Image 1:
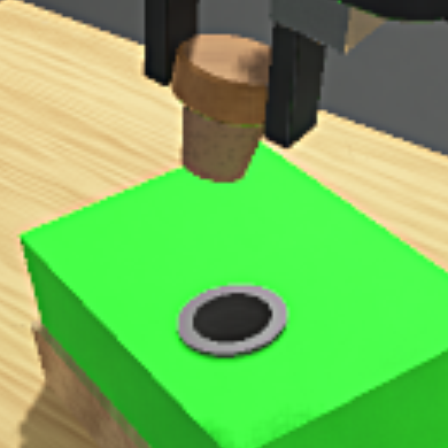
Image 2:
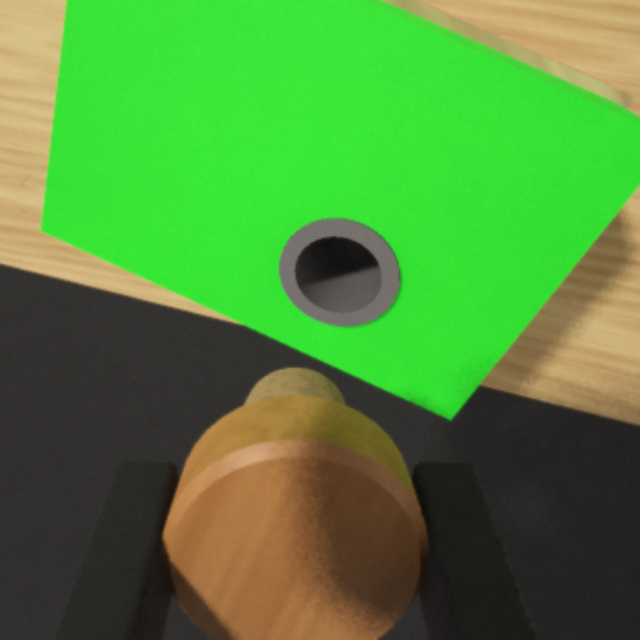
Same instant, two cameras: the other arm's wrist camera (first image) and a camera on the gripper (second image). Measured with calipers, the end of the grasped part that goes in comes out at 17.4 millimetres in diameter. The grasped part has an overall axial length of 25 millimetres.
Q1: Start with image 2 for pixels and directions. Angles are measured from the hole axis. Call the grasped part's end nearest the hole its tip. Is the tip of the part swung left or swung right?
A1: It's swung left.
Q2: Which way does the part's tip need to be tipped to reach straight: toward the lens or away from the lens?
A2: Toward the lens, by 17°.
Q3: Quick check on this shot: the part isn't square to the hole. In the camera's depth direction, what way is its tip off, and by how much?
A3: Away from the camera, 17°
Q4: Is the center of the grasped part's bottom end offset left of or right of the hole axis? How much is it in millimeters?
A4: 0.1 mm right
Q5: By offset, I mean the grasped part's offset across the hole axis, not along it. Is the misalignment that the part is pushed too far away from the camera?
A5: No
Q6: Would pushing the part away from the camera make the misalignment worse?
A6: No
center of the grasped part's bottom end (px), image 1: [213, 166]
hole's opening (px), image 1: [231, 317]
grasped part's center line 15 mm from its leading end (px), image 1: [228, 101]
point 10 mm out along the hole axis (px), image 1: [226, 281]
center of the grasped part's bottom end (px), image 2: [295, 413]
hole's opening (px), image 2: [337, 276]
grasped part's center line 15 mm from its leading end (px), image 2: [295, 491]
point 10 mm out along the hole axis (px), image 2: [329, 302]
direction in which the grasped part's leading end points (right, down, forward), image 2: [0.00, -0.23, 0.97]
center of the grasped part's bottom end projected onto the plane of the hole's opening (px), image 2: [339, 272]
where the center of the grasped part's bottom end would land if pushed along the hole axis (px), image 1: [235, 315]
